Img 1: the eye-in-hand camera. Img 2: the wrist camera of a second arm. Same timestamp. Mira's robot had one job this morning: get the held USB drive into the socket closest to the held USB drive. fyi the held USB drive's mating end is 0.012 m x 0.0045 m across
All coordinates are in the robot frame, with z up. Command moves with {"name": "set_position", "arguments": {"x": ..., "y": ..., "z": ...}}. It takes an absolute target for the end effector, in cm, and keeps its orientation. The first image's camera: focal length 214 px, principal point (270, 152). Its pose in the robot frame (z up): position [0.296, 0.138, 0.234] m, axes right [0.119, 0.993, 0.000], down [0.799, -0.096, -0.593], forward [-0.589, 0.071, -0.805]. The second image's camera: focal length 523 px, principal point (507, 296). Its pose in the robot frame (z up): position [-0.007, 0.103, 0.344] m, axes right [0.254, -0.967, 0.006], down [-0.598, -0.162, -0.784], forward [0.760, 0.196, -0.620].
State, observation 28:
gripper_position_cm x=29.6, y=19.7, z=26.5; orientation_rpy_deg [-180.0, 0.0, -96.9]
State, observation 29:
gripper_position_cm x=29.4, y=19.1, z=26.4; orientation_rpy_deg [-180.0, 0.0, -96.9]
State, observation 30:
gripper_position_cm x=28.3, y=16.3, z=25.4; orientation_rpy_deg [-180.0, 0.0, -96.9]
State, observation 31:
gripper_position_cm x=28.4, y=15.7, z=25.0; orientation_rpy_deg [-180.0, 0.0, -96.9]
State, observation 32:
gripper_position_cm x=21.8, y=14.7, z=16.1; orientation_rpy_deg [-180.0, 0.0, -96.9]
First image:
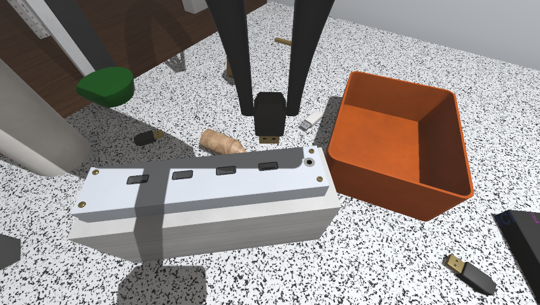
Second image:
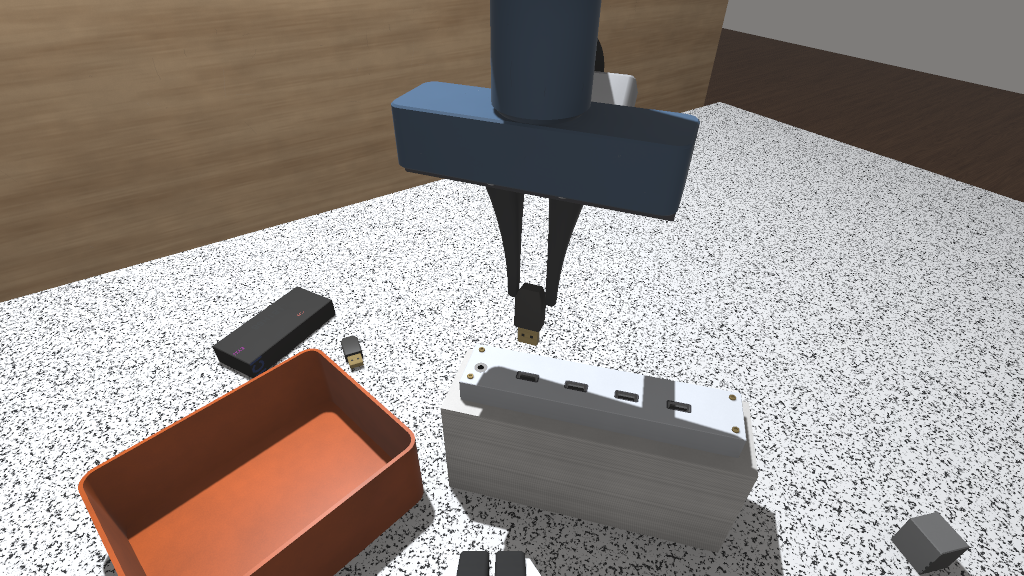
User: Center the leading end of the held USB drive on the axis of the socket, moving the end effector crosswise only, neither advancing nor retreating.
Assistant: {"name": "set_position", "arguments": {"x": 21.8, "y": 14.6, "z": 16.1}}
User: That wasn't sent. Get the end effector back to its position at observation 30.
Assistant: {"name": "set_position", "arguments": {"x": 28.3, "y": 16.3, "z": 25.4}}
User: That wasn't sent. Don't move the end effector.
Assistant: {"name": "set_position", "arguments": {"x": 21.8, "y": 14.7, "z": 16.1}}
